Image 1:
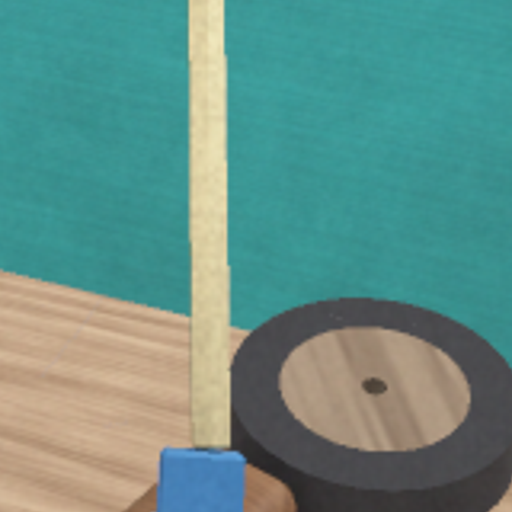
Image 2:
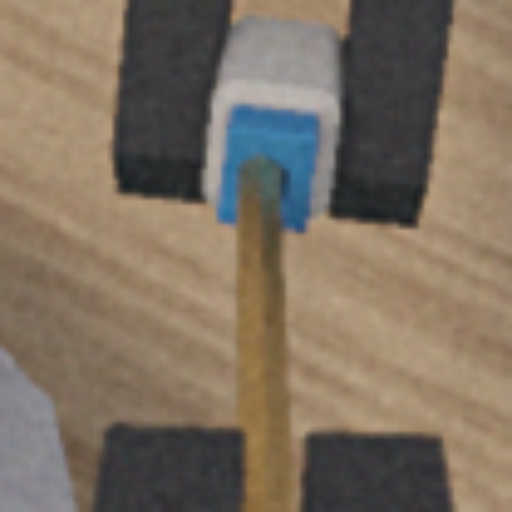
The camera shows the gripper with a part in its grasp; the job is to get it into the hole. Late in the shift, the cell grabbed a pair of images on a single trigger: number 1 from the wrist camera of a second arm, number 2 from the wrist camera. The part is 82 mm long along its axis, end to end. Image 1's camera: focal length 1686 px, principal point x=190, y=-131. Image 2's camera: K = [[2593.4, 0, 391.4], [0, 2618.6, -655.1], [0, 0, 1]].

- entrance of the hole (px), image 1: x=202, y=450
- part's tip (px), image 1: x=210, y=448
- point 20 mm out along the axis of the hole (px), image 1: x=215, y=212
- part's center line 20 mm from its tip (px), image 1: x=208, y=208
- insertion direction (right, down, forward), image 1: [-0.06, 0.96, -0.29]
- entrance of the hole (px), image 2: x=266, y=181
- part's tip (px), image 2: x=258, y=175
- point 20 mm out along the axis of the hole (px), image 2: x=250, y=291
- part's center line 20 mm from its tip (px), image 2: x=260, y=290
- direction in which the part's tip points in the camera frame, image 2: [-0.06, -0.08, 1.00]
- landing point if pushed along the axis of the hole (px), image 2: x=258, y=174
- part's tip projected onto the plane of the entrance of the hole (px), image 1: x=210, y=451
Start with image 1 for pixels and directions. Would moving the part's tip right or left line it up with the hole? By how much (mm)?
1 mm left
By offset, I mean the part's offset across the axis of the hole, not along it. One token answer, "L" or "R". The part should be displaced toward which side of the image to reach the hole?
L
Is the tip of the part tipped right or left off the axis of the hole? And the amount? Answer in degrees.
4° right
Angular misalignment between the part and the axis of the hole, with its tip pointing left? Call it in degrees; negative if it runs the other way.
-4
